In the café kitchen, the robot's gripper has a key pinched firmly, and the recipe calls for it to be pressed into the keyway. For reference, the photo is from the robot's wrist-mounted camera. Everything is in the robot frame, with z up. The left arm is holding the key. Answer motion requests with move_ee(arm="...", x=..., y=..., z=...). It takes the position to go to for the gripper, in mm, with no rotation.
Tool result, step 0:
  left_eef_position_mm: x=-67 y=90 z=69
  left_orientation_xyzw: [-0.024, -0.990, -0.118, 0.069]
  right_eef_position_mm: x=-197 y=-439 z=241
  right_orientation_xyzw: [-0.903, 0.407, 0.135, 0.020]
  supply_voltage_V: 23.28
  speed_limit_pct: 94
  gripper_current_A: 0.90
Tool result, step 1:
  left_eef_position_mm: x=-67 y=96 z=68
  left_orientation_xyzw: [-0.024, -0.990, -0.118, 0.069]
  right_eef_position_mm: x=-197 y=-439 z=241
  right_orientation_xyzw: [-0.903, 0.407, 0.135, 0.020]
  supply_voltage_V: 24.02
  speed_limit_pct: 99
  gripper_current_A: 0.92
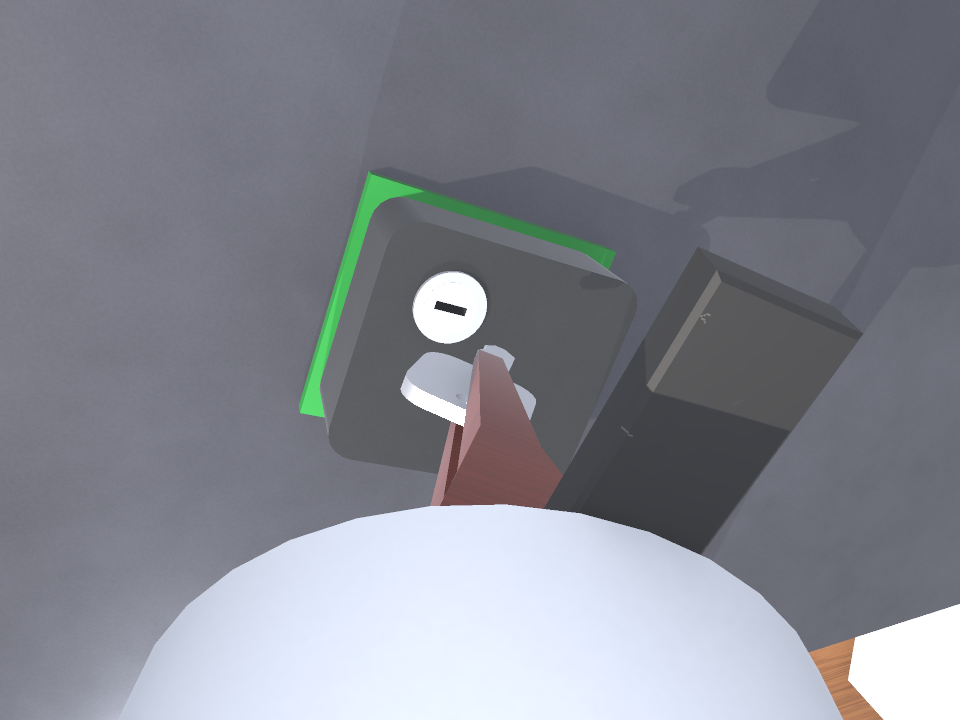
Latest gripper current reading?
0.92 A
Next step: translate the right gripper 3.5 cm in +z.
move_ee(arm="right", x=-197, y=-439, z=276)
